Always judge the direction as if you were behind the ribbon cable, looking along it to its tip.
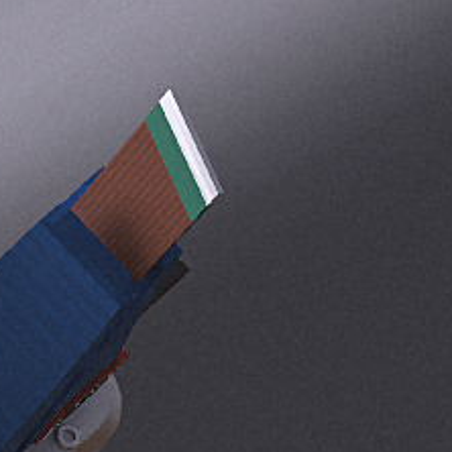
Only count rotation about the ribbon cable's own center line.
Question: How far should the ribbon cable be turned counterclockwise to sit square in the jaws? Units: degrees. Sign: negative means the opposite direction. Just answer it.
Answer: -22
